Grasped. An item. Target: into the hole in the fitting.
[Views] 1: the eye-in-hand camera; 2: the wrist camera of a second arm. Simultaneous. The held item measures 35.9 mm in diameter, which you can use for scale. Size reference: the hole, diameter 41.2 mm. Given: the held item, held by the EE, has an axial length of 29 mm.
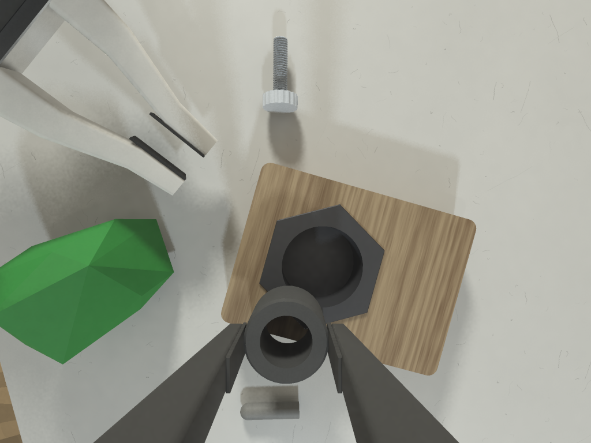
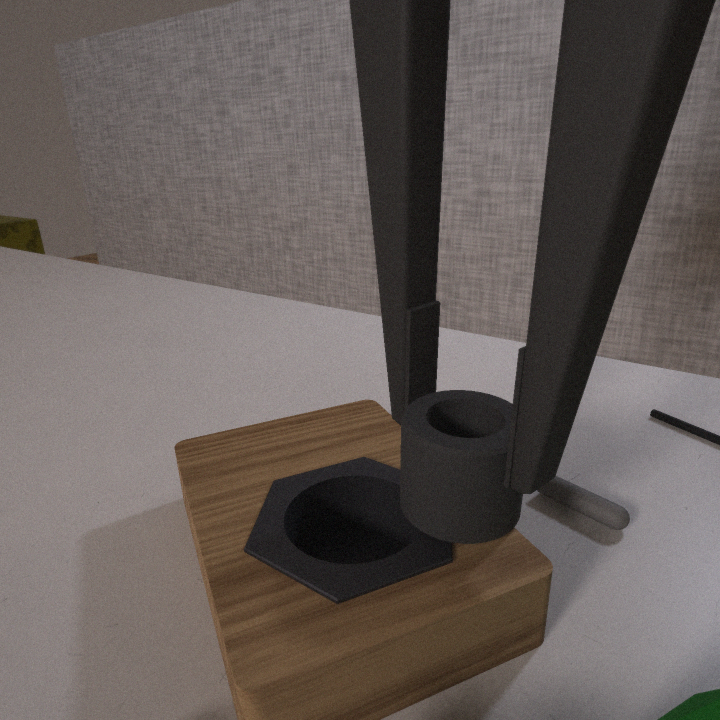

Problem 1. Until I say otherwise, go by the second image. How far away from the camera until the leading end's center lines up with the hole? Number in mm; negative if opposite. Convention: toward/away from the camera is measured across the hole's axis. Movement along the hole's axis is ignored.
-6
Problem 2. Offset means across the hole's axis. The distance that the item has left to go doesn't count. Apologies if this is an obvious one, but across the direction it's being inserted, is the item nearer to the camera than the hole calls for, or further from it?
further
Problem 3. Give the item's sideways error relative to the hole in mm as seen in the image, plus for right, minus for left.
+32 mm
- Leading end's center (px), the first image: (287, 321)
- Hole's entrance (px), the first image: (322, 266)
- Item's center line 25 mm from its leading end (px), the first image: (286, 338)
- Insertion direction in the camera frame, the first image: [-0.04, -0.01, 1.00]
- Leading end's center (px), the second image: (459, 501)
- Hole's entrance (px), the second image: (353, 514)
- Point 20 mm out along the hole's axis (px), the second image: (350, 456)
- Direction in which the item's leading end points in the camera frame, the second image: [0.01, 0.91, 0.41]
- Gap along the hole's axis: 1 mm
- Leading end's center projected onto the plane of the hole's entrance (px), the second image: (459, 504)
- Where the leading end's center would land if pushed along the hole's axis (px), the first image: (287, 320)
